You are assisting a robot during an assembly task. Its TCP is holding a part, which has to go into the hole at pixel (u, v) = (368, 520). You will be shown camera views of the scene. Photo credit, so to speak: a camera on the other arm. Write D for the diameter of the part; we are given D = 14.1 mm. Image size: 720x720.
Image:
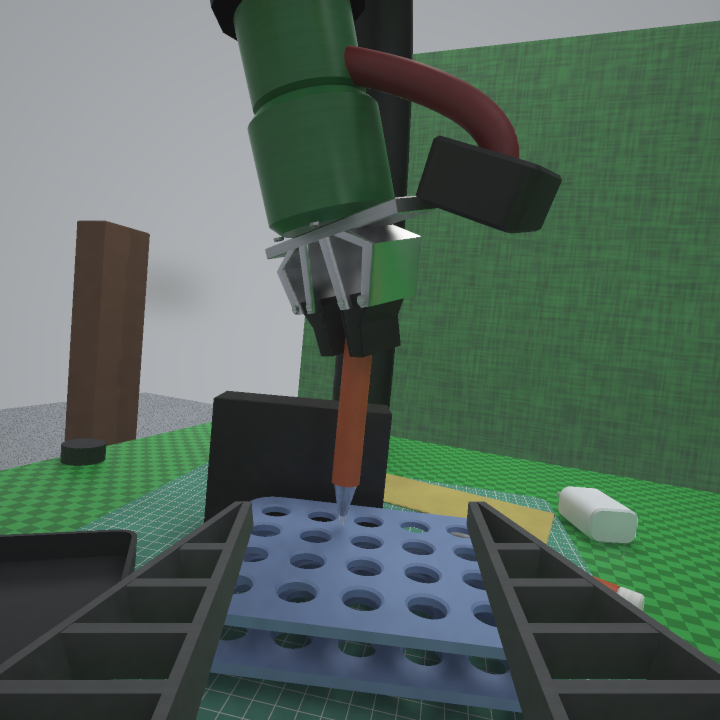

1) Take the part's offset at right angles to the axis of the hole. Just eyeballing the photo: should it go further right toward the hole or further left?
It should go further right.
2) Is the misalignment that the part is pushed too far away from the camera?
No
